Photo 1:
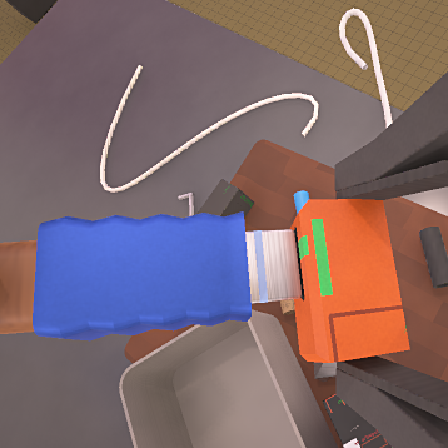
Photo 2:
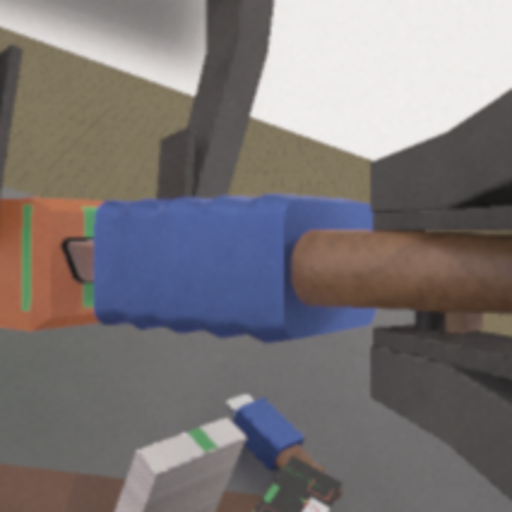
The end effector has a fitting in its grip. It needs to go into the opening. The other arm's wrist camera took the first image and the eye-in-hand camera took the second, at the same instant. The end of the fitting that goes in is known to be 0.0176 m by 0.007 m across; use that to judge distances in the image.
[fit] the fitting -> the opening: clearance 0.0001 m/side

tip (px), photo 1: (295, 265)
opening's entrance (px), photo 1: (297, 265)
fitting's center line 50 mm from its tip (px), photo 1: (61, 283)
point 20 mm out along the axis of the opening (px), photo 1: (214, 271)
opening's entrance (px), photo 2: (108, 259)
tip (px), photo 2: (109, 259)
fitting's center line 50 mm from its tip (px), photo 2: (329, 266)
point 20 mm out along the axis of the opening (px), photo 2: (183, 262)
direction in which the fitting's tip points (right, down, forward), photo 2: [-0.85, 0.01, 0.53]
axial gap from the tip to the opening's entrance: 0.4 mm
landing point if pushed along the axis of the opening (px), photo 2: (108, 259)
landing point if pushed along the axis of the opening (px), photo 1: (297, 265)
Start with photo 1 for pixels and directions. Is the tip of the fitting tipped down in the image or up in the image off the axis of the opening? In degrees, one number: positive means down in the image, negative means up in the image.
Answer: 0
